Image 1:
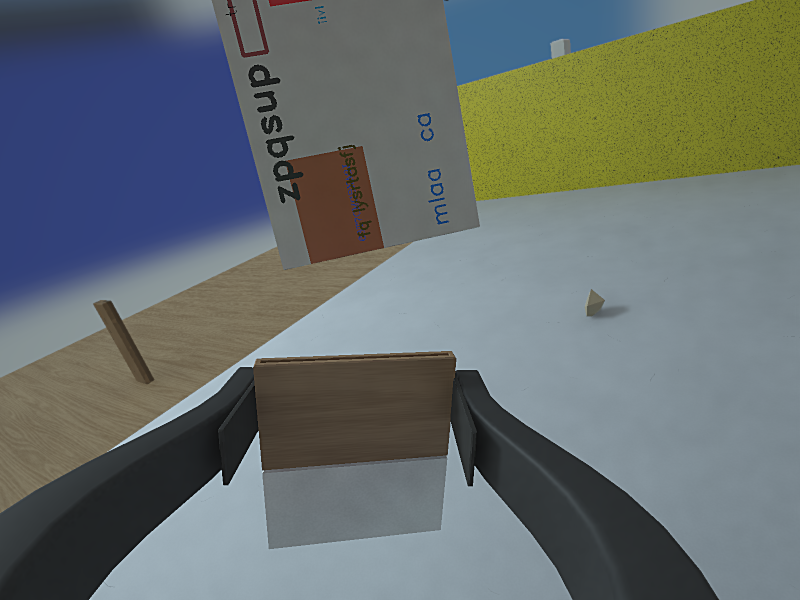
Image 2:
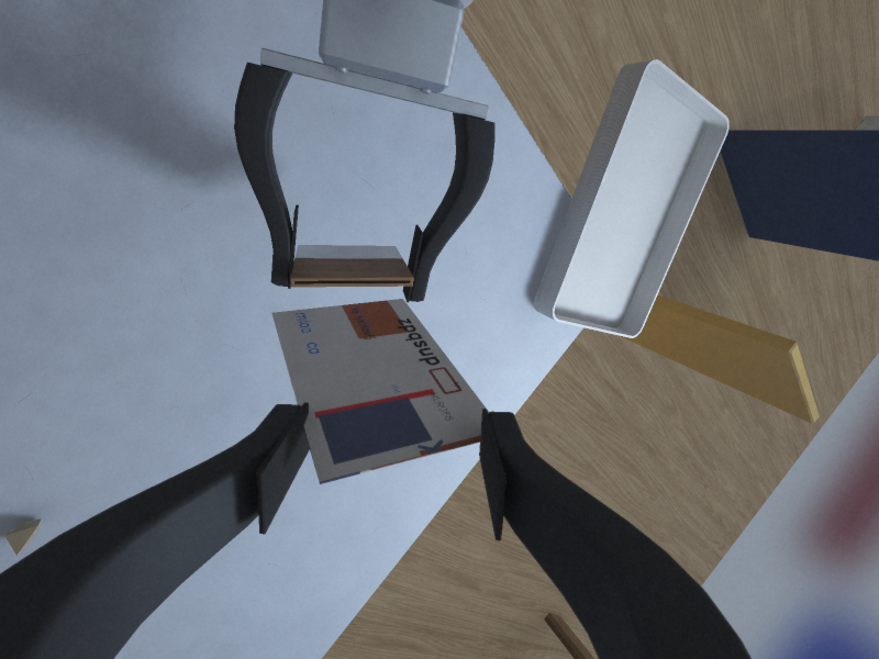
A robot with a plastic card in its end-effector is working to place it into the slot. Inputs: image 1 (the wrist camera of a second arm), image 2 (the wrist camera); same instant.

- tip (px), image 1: [384, 248]
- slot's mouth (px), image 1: [358, 357]
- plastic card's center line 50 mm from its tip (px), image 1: [341, 46]
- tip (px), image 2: [341, 305]
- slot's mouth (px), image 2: [353, 282]
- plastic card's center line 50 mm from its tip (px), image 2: [379, 378]
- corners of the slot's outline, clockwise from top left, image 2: [296, 281], [408, 280], [408, 283], [296, 283]
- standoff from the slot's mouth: 32.4 mm
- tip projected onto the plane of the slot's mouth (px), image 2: [339, 282]
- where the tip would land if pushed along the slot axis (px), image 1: [381, 356]
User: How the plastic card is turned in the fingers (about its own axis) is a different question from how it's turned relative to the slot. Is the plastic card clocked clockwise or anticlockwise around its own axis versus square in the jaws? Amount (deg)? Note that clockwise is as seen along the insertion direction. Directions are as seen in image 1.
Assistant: clockwise, 4 degrees
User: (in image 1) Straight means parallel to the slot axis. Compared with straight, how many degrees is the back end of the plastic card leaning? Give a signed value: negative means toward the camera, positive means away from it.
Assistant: +8°
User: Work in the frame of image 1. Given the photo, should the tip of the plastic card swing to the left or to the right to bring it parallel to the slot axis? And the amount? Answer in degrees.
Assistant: left, 13 degrees
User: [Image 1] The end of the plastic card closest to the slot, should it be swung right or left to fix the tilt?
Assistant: It should be swung left.
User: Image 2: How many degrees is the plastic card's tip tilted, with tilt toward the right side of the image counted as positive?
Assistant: -12°
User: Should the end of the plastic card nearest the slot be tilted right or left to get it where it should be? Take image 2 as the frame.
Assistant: right
